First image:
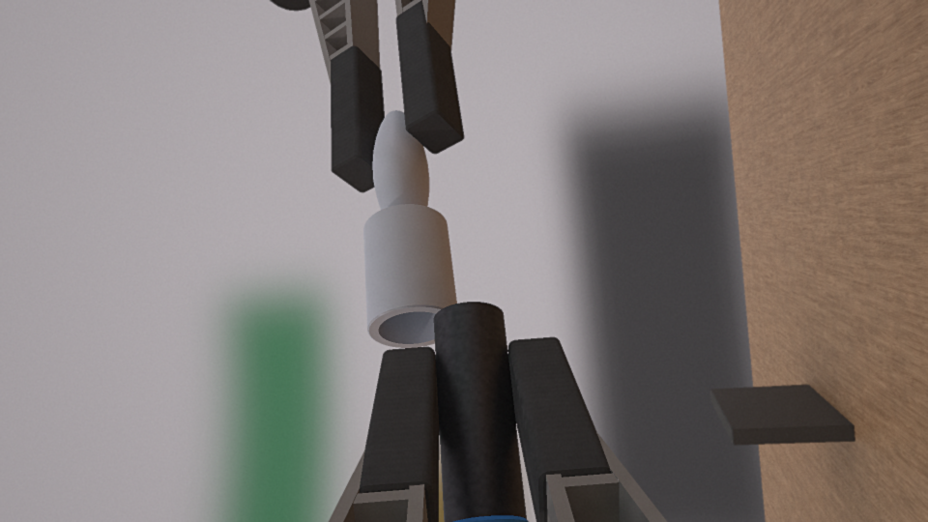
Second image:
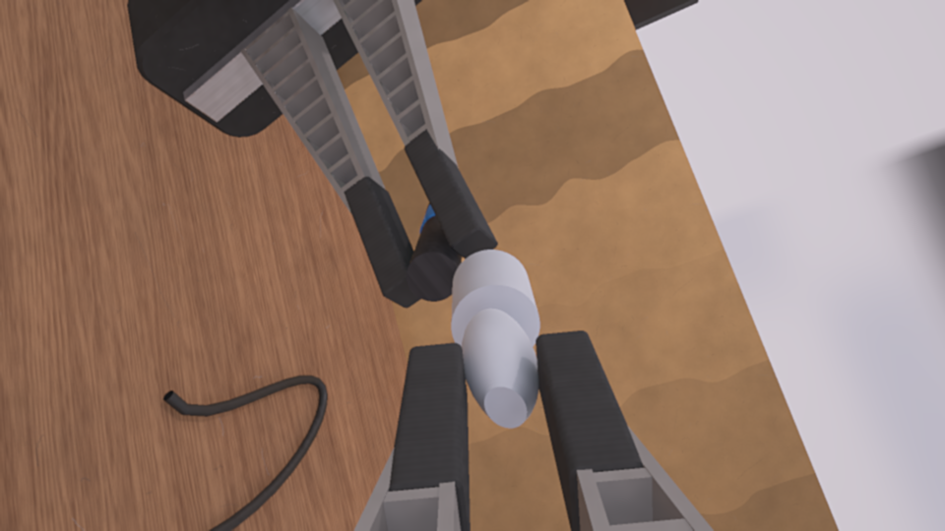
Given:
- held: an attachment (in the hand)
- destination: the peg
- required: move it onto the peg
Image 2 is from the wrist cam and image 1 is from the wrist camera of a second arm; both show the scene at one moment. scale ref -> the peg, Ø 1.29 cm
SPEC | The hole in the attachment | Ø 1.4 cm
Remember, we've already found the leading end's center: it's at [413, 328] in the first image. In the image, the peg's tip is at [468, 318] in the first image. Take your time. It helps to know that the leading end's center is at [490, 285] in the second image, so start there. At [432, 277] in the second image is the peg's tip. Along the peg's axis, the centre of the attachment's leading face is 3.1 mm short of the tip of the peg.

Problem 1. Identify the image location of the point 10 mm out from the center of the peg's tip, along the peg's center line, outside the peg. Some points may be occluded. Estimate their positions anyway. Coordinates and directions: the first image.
[464, 271]
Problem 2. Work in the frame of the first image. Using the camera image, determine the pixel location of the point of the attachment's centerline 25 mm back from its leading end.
[405, 225]
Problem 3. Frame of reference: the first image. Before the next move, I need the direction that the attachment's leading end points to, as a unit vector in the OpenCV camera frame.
[0.11, 0.84, -0.53]
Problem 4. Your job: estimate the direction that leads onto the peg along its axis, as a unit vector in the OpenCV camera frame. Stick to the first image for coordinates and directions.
[0.07, 0.85, -0.52]
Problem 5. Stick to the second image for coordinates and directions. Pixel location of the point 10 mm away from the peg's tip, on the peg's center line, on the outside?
[429, 292]
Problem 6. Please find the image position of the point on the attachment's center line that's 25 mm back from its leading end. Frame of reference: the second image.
[495, 328]
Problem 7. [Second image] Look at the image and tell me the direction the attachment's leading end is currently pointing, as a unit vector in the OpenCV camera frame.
[-0.02, -0.32, 0.95]
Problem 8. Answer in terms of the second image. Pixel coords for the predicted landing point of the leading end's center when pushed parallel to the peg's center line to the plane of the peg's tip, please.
[490, 281]
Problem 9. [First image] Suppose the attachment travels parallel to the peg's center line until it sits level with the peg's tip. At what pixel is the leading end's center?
[414, 342]
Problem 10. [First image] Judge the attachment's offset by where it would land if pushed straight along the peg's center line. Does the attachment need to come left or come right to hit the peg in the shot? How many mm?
Right, 10.5 mm
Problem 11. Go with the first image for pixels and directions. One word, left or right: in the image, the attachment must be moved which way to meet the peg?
right
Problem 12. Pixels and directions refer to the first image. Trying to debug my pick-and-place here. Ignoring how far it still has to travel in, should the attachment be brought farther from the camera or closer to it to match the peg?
Closer
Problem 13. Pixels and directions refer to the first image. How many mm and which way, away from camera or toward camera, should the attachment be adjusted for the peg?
9.5 mm toward the camera.
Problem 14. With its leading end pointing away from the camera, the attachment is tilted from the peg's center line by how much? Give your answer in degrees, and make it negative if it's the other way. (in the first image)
-1.1
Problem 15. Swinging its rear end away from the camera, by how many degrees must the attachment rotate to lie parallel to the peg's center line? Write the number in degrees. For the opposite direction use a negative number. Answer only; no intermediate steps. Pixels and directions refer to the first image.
-1.1
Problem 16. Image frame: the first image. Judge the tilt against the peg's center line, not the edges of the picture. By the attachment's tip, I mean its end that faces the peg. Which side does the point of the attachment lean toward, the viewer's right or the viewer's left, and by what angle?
The viewer's right, 2.5°
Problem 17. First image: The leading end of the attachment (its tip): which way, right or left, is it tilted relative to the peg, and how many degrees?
Right, 2.5°
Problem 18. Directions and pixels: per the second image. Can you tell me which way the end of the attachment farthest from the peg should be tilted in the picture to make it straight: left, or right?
Left
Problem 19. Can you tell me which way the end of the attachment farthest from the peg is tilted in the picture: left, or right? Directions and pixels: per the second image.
Right
